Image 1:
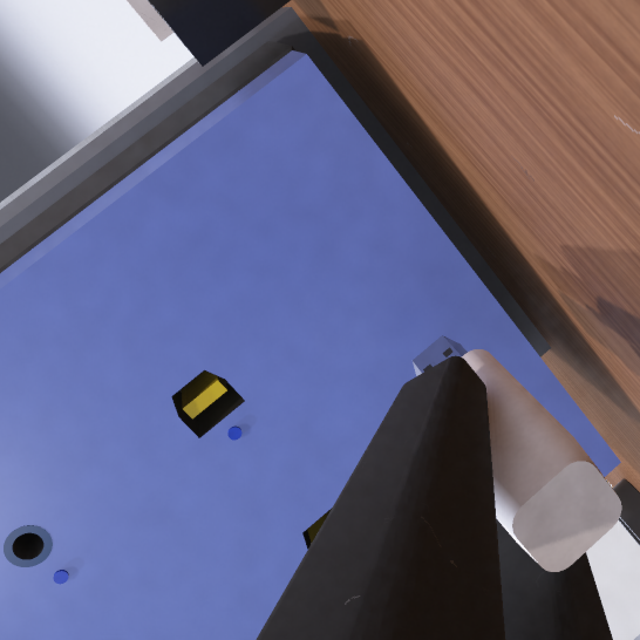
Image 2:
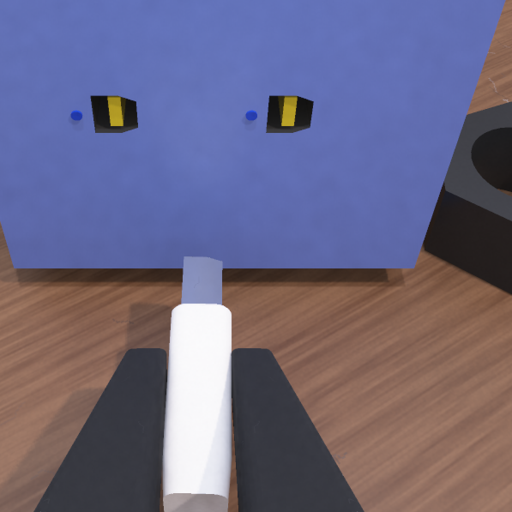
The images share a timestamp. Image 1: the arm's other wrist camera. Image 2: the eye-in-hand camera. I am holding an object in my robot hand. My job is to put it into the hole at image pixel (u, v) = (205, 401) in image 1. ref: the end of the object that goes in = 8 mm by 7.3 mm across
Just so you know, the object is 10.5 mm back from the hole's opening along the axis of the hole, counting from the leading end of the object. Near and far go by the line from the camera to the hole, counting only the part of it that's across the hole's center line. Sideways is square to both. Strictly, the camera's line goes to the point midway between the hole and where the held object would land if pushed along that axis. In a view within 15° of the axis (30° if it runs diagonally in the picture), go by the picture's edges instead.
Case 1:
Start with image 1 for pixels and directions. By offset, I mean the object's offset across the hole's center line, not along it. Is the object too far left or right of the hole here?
right
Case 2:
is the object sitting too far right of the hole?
yes
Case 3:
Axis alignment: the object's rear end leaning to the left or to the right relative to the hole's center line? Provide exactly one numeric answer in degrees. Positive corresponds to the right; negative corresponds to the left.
1
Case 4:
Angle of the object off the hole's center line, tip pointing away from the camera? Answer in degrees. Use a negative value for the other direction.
-2
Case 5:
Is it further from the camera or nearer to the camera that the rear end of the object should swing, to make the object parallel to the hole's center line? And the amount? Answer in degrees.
2° nearer
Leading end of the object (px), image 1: (441, 364)
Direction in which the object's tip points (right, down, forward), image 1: [-0.33, -0.19, 0.92]
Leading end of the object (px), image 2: (203, 269)
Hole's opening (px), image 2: (289, 114)
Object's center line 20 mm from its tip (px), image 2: (200, 360)
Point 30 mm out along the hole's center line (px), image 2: (308, 247)
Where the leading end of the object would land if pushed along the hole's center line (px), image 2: (202, 228)
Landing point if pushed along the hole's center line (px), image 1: (422, 342)
